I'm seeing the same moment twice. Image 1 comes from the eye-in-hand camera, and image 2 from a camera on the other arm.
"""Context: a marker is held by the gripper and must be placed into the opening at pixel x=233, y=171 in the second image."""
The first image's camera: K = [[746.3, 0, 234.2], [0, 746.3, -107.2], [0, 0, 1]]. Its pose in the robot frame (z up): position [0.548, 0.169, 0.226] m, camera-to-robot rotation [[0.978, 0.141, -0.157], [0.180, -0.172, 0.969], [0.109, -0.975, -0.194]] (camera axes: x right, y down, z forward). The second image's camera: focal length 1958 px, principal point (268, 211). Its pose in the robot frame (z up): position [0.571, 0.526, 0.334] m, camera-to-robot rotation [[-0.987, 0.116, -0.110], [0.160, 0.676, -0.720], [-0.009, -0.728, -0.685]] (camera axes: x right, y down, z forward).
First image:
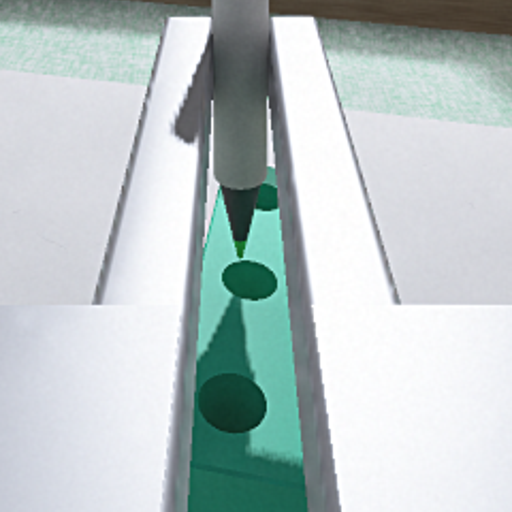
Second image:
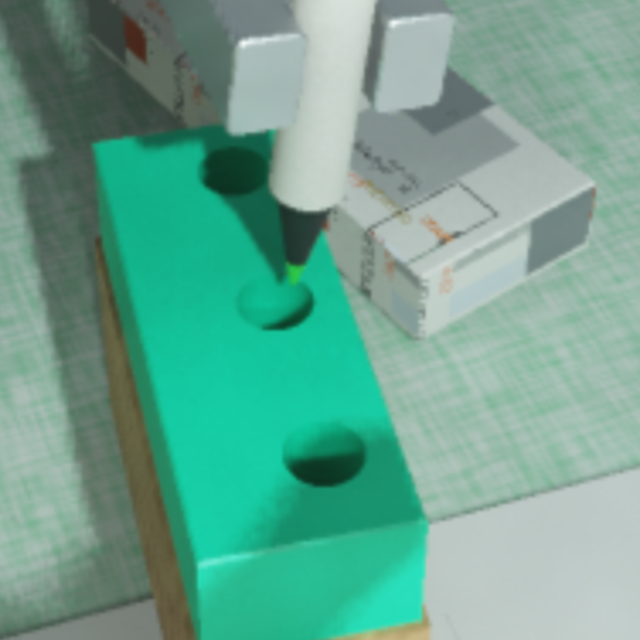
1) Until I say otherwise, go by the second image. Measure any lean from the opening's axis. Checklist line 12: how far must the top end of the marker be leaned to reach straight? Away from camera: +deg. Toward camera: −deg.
-2°
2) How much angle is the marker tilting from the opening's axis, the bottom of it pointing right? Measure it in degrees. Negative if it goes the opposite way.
-6
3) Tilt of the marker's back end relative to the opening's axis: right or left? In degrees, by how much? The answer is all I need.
Right, 6 degrees
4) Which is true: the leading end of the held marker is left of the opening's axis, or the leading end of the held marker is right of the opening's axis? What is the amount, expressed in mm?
Right, 9.4 mm
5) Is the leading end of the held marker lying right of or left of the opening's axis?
Right
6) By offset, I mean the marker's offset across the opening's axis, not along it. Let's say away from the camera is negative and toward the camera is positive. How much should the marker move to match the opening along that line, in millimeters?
-31.1 mm
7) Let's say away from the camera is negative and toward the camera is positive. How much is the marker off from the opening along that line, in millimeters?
+31.1 mm
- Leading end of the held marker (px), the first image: (240, 257)
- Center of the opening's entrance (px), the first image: (232, 401)
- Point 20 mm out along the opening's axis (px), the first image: (244, 304)
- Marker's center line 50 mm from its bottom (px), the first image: (240, 41)
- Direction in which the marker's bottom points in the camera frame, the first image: [0.00, 0.98, 0.19]
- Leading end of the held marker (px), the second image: (293, 282)
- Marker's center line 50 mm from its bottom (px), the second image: (330, 22)
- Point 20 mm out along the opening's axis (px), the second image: (230, 79)
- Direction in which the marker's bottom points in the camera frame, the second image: [-0.10, 0.75, 0.66]
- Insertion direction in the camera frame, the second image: [0.01, 0.73, 0.69]
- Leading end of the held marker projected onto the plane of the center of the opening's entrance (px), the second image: (293, 302)
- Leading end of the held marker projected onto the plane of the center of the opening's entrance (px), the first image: (237, 275)
